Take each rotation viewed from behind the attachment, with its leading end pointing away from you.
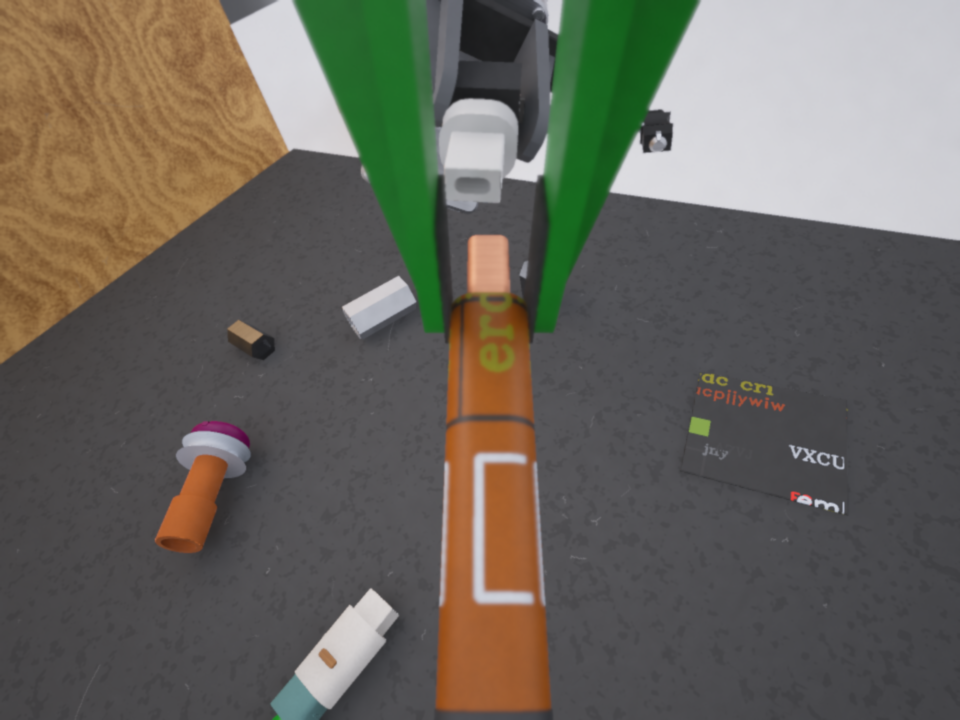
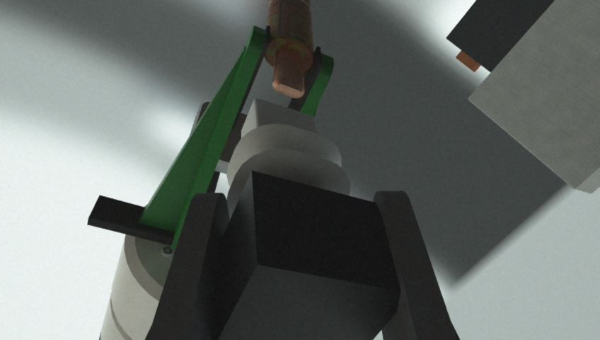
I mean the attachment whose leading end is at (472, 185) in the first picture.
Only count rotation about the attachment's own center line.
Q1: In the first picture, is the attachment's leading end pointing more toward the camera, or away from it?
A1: Toward
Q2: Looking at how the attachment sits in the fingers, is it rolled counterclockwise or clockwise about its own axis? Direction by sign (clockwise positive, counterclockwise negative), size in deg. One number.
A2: 24
